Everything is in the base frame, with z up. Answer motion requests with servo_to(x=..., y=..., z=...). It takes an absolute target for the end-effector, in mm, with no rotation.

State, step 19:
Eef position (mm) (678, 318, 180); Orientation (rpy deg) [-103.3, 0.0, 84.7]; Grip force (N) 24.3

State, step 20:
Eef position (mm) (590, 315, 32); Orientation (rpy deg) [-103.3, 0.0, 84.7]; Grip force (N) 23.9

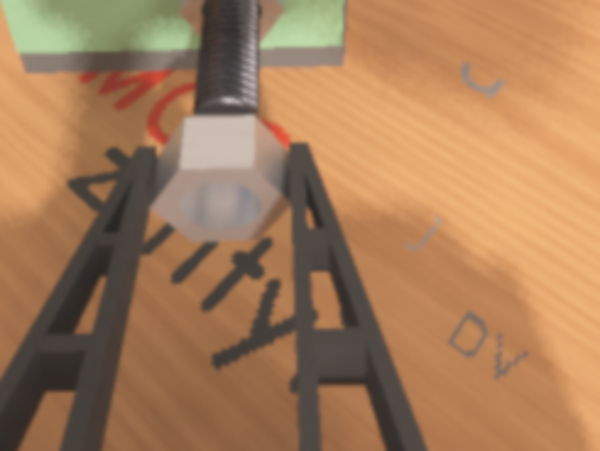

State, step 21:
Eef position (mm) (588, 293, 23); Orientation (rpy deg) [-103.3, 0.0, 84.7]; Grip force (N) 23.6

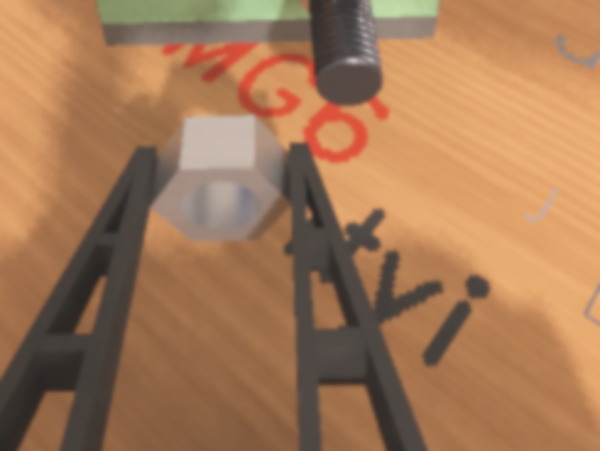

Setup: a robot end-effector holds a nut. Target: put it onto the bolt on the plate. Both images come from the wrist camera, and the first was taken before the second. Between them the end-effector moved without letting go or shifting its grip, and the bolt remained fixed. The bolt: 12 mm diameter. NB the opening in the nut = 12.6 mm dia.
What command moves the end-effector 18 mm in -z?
servo_to(x=588, y=293, z=5)
